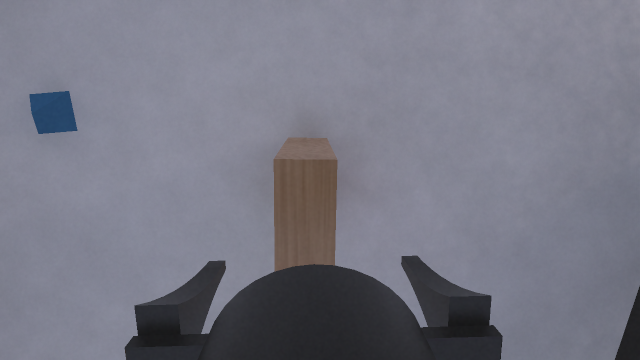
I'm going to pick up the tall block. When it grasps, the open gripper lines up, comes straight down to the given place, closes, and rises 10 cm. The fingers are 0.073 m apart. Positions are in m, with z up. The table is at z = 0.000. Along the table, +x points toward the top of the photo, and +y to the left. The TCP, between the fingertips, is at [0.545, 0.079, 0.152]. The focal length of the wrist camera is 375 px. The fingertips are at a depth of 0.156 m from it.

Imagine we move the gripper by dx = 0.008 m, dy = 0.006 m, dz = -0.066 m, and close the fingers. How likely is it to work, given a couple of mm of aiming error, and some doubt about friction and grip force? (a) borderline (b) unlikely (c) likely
c

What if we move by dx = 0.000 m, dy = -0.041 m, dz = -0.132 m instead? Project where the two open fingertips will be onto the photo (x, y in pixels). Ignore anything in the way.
[317, 191] and [413, 189]

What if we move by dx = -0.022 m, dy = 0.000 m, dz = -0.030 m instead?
[241, 281] and [385, 277]

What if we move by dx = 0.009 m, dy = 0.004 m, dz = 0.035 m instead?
[187, 284] and [417, 278]

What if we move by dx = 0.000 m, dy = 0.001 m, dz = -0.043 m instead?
[241, 230] and [379, 226]

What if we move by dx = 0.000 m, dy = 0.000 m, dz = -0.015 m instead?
[233, 250] and [393, 246]

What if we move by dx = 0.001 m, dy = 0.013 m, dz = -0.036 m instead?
[214, 232] and [358, 229]

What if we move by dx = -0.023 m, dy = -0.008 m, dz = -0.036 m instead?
[258, 276] and [398, 272]

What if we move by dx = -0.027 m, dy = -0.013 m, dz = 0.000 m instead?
[260, 323] and [429, 318]
